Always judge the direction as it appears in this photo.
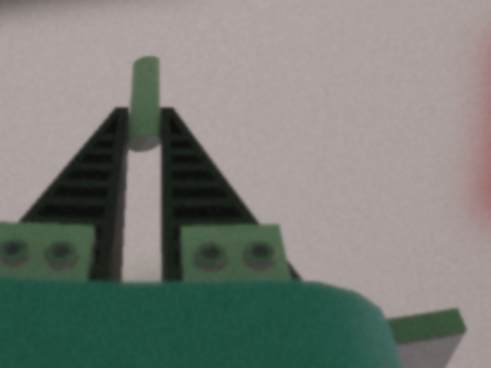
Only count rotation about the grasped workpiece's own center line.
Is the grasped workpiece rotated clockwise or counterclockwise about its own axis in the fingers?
Counterclockwise
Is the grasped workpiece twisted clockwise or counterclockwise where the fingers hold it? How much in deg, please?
Counterclockwise, 15 degrees
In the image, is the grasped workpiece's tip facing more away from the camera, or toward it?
Away
